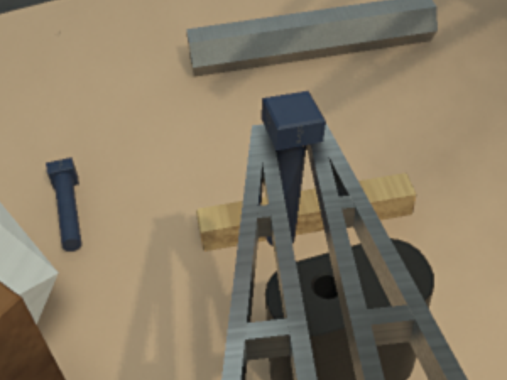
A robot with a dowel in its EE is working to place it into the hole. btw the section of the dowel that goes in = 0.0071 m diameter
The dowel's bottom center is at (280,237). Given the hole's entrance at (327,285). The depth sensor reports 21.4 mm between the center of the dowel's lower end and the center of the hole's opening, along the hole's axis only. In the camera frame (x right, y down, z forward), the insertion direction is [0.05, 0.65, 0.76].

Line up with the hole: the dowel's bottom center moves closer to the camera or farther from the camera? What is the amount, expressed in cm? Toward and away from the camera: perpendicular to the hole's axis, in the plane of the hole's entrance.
Farther, 0.10 cm

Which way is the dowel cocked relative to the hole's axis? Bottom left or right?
Left

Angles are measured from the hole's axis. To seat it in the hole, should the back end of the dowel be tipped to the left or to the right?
left

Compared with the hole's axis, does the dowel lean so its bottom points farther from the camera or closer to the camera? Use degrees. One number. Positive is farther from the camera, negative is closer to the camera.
-2

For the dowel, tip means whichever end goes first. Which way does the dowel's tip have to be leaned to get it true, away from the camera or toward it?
Away

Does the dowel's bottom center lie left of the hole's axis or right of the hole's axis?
Left

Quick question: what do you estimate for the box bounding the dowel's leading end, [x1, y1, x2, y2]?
[266, 226, 295, 248]

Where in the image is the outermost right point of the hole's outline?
(341,285)

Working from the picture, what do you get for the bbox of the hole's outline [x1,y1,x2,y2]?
[313, 273, 341, 297]

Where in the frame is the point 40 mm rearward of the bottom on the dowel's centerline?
(293,109)

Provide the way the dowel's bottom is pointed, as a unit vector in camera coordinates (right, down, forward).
[-0.04, 0.67, 0.74]

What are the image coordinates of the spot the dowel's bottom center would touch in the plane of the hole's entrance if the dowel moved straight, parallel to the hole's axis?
(282,287)
